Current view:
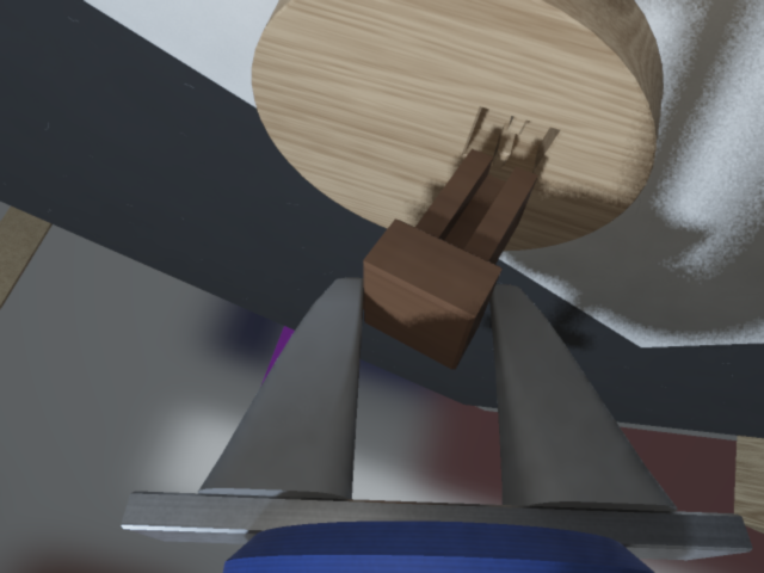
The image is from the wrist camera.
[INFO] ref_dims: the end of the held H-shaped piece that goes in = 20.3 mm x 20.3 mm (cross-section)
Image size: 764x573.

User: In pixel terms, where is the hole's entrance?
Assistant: [508, 144]
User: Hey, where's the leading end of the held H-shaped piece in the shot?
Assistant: [496, 187]
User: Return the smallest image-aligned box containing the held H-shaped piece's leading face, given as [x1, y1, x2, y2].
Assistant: [460, 151, 538, 220]
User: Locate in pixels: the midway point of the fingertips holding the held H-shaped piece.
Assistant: [427, 284]
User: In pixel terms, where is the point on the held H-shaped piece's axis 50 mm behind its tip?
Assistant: [417, 310]
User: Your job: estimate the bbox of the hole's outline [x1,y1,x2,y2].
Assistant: [464, 111, 559, 173]
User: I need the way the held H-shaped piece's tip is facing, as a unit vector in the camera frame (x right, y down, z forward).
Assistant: [0.51, -0.71, 0.49]
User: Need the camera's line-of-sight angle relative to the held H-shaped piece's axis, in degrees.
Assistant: 44.7 degrees
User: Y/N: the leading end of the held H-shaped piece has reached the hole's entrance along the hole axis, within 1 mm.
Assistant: no
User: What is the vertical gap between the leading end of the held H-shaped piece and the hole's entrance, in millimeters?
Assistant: 14 mm
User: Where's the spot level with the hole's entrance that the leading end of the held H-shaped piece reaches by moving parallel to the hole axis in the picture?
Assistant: [506, 148]
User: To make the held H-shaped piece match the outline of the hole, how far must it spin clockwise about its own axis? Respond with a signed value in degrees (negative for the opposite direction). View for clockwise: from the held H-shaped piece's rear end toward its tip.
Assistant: +7.6
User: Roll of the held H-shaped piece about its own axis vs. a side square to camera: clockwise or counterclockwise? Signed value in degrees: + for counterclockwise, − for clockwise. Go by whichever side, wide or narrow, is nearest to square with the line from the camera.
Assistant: +11.3
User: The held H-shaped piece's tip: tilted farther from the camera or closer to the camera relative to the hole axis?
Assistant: farther
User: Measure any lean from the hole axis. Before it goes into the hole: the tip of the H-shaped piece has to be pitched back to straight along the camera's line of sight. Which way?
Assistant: Toward the lens
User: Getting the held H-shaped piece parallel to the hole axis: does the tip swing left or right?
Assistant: left
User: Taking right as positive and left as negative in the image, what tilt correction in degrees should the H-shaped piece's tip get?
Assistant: -13.1°
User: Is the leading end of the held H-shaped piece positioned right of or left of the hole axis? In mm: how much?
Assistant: 0 mm
